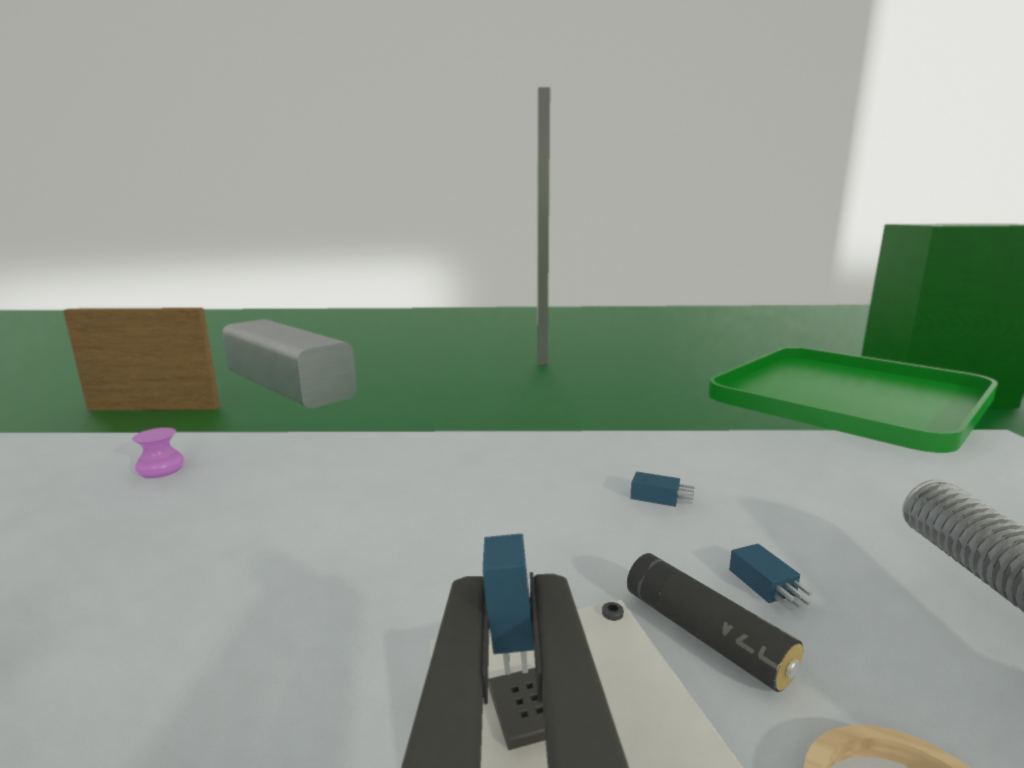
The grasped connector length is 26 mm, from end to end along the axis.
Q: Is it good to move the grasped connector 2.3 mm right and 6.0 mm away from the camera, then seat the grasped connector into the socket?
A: No. Tilt the grasped connector's top 5° right, pivoting on its tip. Turn it 15° counterclockwise, as seen from its top. Then make that move, and push it straight in.
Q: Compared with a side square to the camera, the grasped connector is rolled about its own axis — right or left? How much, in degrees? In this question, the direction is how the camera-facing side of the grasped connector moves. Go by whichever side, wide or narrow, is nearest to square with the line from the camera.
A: left, 4°
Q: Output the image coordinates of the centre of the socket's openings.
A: (527, 699)
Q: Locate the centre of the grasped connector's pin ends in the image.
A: (516, 658)
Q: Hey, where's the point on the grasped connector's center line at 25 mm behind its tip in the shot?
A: (503, 552)
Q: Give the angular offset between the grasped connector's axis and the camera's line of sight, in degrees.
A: 48°
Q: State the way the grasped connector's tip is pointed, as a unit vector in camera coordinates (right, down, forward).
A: [0.10, 0.96, 0.27]
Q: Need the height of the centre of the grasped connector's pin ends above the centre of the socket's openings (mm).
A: 16.8 mm
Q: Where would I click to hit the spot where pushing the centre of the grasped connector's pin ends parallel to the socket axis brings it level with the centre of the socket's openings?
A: (516, 722)
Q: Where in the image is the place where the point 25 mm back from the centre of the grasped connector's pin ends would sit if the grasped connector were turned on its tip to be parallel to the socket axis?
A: (515, 553)
